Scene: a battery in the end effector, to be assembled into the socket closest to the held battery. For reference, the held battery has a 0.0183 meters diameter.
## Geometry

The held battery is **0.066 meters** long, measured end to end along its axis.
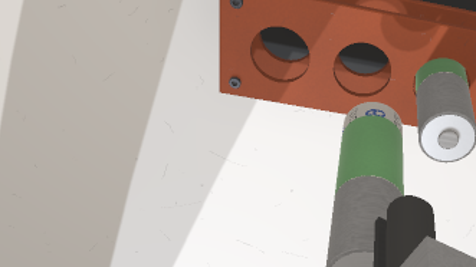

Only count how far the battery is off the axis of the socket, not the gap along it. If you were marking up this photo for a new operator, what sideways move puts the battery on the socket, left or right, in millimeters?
Left, 5.0 mm

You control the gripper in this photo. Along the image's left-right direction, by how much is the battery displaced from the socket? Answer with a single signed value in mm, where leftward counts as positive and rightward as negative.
-5.0 mm

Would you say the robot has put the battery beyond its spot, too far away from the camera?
Yes

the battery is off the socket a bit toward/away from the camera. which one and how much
away, 3.2 mm

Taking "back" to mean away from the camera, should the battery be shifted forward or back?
forward
